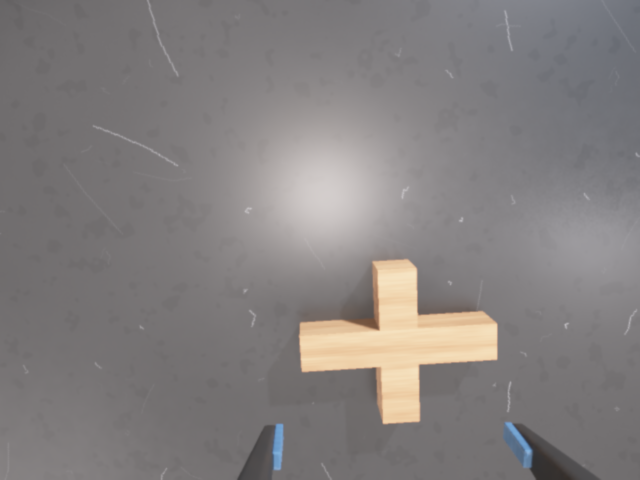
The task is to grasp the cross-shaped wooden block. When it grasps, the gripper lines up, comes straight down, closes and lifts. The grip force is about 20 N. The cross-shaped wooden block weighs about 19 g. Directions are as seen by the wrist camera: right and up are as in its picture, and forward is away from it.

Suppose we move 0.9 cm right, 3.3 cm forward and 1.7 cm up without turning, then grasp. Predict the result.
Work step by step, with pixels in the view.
Open fingertips: [313, 355] and [493, 354]
Their height above the table: 1.9 cm
Way in: clear.
Between the pads: nothing. They close 0.3 cm short of it.
Answer: The fingers miss it, and close on air.
